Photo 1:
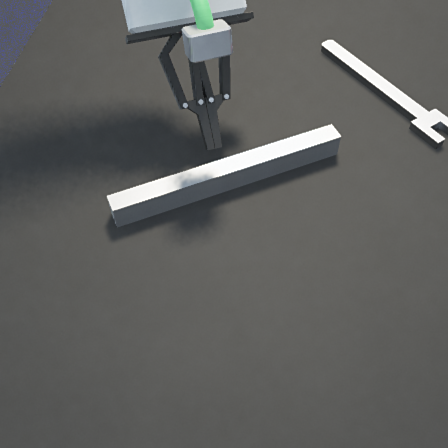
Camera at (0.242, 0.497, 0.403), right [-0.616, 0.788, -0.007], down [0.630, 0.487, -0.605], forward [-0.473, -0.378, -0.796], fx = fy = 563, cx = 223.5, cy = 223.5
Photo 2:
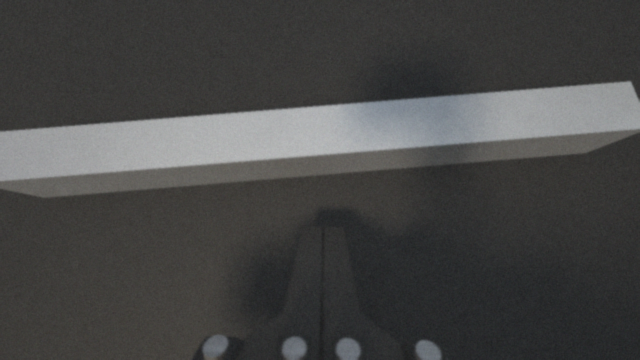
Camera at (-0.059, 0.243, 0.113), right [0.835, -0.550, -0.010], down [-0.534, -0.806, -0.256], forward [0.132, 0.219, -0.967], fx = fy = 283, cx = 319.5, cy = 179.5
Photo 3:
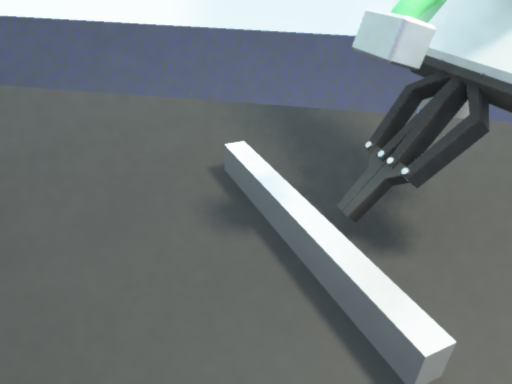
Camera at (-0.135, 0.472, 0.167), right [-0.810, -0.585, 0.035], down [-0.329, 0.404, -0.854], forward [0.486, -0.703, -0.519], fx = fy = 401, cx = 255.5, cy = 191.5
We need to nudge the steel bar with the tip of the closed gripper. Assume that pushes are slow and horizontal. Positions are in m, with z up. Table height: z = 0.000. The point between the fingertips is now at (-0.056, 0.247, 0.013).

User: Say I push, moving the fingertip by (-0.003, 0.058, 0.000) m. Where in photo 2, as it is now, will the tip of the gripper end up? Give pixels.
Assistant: (235, 117)

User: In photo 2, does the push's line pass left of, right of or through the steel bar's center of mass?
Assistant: Left of it

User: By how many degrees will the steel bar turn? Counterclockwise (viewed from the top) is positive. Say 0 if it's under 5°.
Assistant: -12

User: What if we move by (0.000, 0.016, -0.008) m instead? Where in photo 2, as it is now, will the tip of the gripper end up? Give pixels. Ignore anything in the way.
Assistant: (301, 206)

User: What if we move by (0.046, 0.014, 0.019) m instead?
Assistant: (419, 118)
